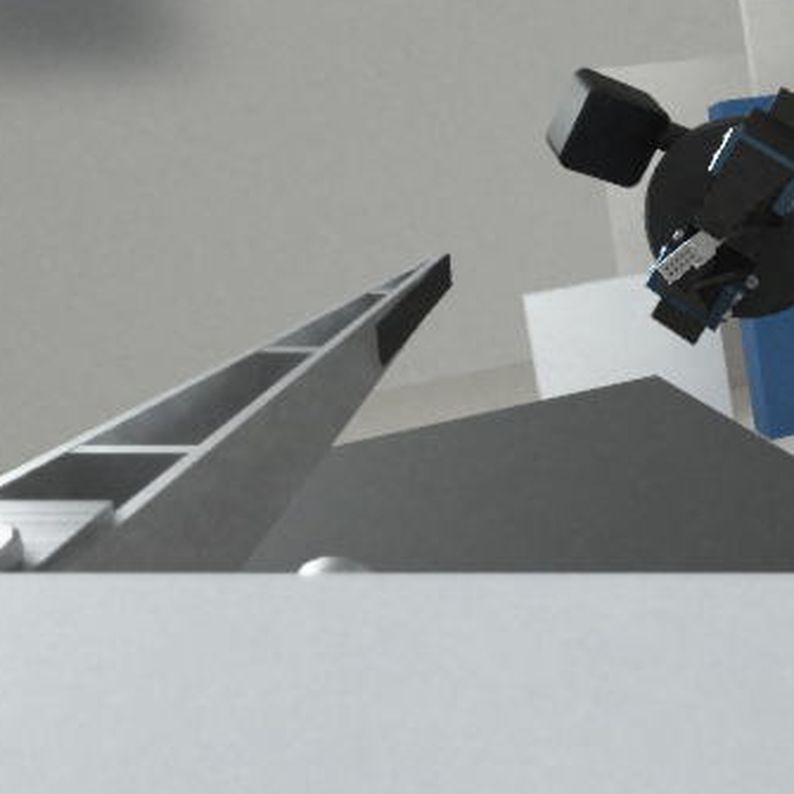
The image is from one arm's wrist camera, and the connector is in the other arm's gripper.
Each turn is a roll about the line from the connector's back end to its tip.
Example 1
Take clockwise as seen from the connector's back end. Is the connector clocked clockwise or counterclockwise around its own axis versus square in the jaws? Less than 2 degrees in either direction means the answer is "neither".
Counterclockwise
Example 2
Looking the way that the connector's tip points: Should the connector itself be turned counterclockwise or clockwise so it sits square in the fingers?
Clockwise
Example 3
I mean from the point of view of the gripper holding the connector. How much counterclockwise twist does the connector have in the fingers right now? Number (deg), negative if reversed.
19.3
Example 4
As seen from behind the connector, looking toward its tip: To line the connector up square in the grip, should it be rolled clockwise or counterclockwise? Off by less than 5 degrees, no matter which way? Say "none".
Clockwise
